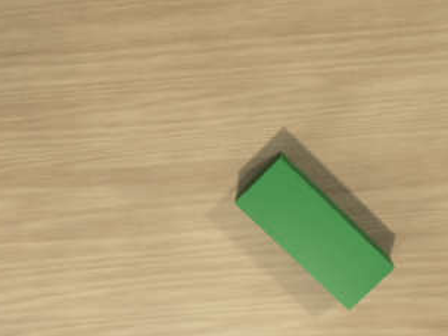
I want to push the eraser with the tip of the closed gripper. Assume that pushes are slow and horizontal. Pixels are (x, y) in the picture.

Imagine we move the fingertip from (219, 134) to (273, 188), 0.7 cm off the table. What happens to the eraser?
It slides along with almost no turn.
